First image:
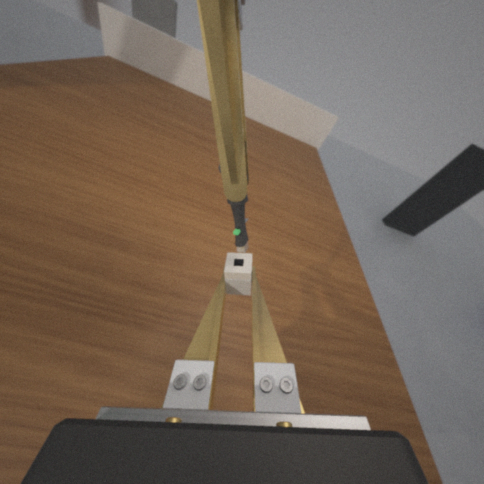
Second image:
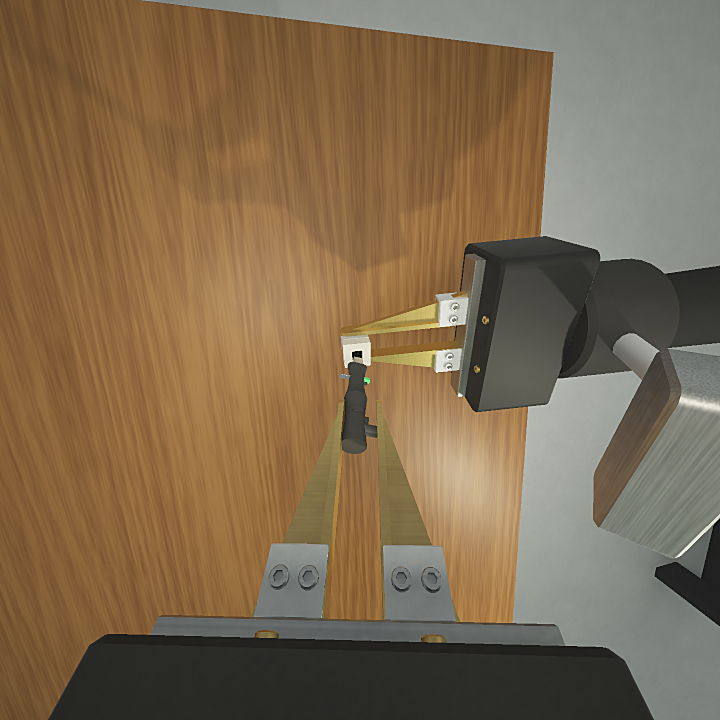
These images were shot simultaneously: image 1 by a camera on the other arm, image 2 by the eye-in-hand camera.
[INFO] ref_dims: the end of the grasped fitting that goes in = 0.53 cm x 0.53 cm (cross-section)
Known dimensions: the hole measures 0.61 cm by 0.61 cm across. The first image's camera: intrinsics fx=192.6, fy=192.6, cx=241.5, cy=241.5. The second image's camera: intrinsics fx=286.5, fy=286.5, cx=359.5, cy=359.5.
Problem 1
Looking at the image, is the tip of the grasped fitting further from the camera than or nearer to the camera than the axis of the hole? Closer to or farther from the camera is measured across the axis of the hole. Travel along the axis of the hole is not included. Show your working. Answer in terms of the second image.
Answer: The second image: leading end at (357, 360), hole at (357, 355)
The first image: leading end at (242, 249), hole at (238, 262)
Let g be the gap along the axis, d the offset away from the second image's camera, and s the offset to the right in the second image
s ≈ -0.6 mm
In the second image it looks 3.1 mm out along the axis: 0.53 g + 0.85 d = 3.1
In the first image it looks 7.4 mm out along the axis: 0.67 g - 0.05 d - 0.74 s = 7.4
Solving: g = 10.2 mm, d = -2.7 mm
So: Nearer
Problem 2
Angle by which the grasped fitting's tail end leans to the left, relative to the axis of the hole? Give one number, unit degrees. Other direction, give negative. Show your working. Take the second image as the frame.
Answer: Leading end at (357, 360)
50 mm back along its center line: (354, 430)
If it were straight, that would be at (373, 422)
The difference has a component of 20.5 px to the left
At about 2.32 px/mm, that's 20.5 / 2.32 = 8.8 mm
Its tail end leans asin(8.8 / 50) = 10° that way, so its leading end points to the right
So: 10
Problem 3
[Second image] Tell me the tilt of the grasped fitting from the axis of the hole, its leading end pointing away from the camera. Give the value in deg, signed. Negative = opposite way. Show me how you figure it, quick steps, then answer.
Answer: Leading end at (357, 360)
50 mm back along its center line: (354, 430)
If it were straight, that would be at (373, 422)
The difference has a component of 4.9 px further from the camera
At about 1.66 px/mm, that's 4.9 / 1.66 = 3.0 mm
Its tail end leans asin(3.0 / 50) = 3° that way, so its leading end points nearer to the camera
So: -3
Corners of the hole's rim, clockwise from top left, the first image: (234, 258), (244, 259), (243, 266), (233, 265)
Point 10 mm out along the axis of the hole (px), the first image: (238, 251)
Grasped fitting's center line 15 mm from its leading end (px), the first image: (240, 227)
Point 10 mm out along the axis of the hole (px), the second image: (359, 364)
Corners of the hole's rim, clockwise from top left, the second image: (352, 351), (362, 350), (362, 359), (352, 360)
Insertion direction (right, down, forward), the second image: [-0.14, -0.53, 0.84]
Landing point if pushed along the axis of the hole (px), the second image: (355, 352)
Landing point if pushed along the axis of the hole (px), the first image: (242, 261)
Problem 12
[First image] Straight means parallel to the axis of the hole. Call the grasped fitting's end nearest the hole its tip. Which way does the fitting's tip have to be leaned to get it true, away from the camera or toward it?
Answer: Away
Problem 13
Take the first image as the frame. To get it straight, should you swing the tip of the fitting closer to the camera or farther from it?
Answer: farther
